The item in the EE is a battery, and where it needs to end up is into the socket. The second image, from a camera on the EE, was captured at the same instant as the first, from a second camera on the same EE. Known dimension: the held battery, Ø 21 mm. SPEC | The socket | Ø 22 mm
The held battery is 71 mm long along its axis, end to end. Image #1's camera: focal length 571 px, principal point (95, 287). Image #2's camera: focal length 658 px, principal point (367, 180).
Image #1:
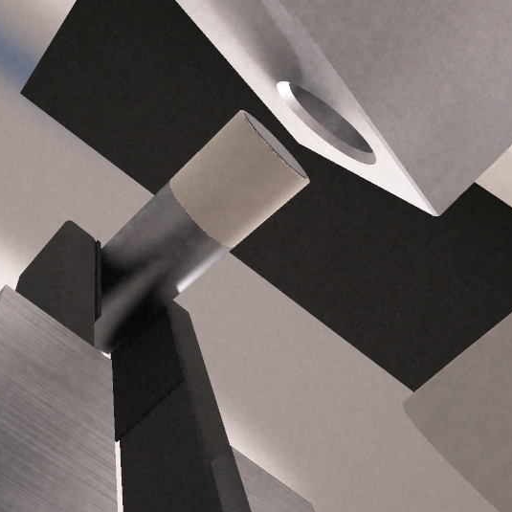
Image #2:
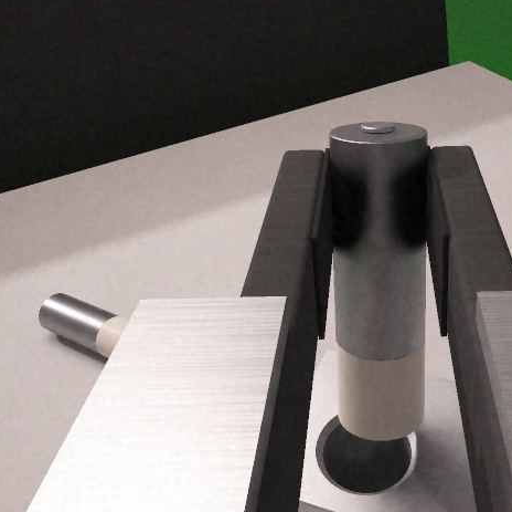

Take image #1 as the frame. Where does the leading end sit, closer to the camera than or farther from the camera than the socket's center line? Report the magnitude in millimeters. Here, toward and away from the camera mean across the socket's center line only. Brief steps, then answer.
Image #1: leading end at (276, 144), socket at (325, 123)
Image #2: leading end at (381, 413), socket at (367, 447)
Let g be the gap along the axis, d the offset away from image #1's camera, and s the offset to the right in image #1
s ≈ -4.5 mm
In image #1 it looks 8.9 mm out along the axis: 0.98 g + 0.21 d = 8.9
In image #2 it looks 7.5 mm out along the axis: 0.6 g + 0.76 d - 0.26 s = 7.5
Solving: g = 8.8 mm, d = 1.4 mm
Answer: 1.4 mm farther

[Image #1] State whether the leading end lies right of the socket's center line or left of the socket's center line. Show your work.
Leading end at (276, 144), socket at (325, 123)
Gap along the axis ≈ 8.8 mm
Pushed straight in, it lands at (307, 110)
Its miss has a component of 22.1 px left
Scale that way ≈ 4.92 px/mm
Offset = 22.1 / 4.92 = 4.5 mm
Answer: Left

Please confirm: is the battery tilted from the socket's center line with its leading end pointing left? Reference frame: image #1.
No

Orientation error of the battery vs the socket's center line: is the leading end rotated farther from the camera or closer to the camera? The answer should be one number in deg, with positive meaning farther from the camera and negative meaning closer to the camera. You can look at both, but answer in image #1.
-14
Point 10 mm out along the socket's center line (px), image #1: (289, 162)
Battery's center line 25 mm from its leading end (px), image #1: (190, 224)
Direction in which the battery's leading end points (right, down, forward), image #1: [0.64, -0.61, -0.46]
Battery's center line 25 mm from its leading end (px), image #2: (380, 320)
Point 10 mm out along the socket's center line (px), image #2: (365, 420)
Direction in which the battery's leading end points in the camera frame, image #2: [0.02, 0.96, 0.28]
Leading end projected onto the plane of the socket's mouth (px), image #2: (381, 437)

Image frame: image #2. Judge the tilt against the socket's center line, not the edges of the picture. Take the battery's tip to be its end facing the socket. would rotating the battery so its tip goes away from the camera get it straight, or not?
yes

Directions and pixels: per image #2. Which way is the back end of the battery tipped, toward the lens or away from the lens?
Away from the lens
